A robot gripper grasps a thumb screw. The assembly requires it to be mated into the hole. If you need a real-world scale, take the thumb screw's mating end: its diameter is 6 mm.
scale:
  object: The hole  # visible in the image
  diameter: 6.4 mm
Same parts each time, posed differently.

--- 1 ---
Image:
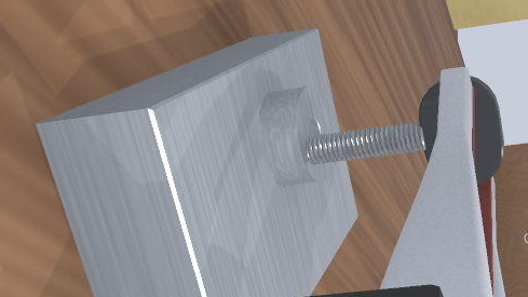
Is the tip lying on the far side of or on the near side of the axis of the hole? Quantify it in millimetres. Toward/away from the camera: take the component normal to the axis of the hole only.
Near side, 6.9 mm
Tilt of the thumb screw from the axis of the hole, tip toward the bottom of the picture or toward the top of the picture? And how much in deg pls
0 degrees

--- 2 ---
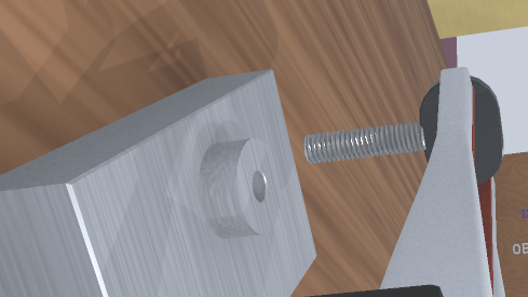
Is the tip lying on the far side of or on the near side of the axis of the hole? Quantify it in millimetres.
Near side, 5.6 mm
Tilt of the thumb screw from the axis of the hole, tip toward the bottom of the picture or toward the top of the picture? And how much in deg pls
0 degrees

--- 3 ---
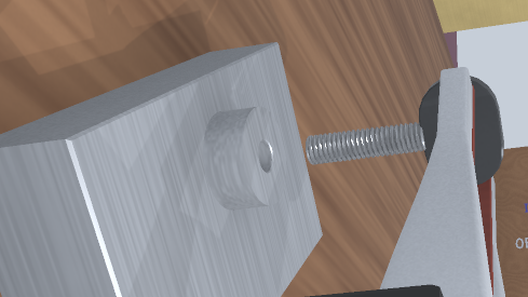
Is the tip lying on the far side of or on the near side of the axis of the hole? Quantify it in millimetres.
0.0 mm
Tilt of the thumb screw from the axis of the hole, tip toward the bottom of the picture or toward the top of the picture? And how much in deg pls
0 degrees
